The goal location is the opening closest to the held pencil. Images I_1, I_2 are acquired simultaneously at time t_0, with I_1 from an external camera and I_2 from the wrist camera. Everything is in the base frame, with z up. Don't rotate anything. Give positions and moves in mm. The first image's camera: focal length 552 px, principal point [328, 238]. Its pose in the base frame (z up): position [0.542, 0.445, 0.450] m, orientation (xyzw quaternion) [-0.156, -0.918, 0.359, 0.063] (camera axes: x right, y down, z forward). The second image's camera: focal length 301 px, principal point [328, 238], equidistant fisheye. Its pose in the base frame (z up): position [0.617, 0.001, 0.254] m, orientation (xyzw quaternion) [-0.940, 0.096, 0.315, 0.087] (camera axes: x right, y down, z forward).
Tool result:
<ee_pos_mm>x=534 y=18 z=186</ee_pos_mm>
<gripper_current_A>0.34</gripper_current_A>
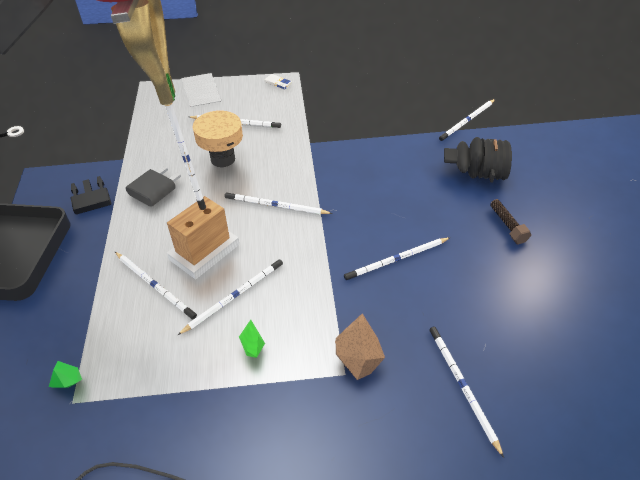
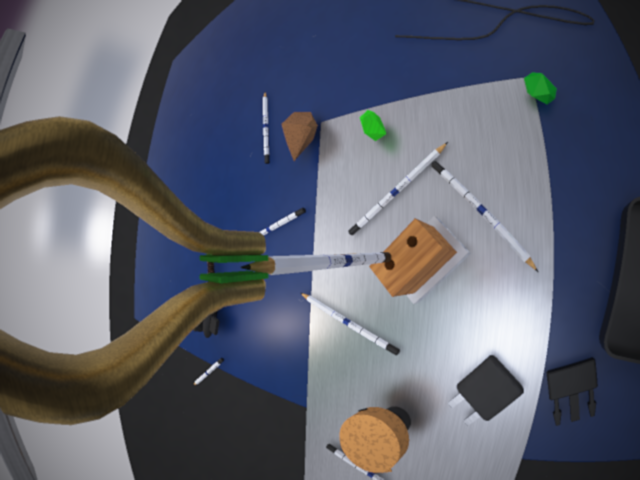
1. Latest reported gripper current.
0.34 A
